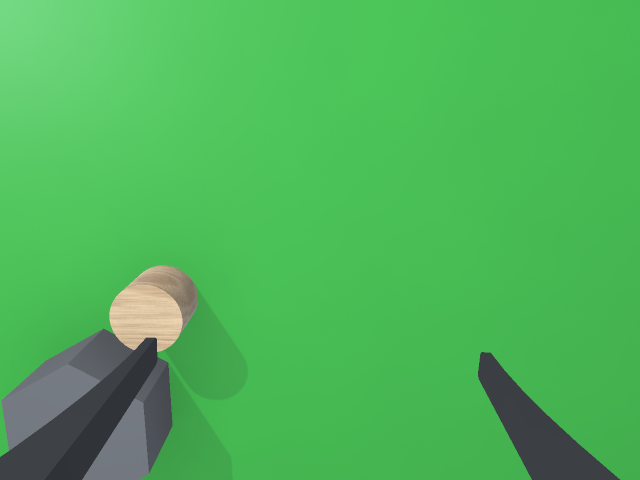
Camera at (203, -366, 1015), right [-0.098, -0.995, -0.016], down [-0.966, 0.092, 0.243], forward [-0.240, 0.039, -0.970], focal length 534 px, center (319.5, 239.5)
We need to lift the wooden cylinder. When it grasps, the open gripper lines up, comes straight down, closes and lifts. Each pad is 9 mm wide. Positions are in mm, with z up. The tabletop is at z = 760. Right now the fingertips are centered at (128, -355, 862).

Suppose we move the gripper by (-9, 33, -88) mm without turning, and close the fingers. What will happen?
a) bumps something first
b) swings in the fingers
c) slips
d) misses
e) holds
a

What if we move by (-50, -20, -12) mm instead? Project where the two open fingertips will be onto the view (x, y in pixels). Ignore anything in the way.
(246, 457) and (530, 470)

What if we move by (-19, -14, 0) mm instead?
(210, 399) and (524, 413)

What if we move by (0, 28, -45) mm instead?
(124, 305) and (378, 316)

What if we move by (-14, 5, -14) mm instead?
(162, 369) and (453, 382)
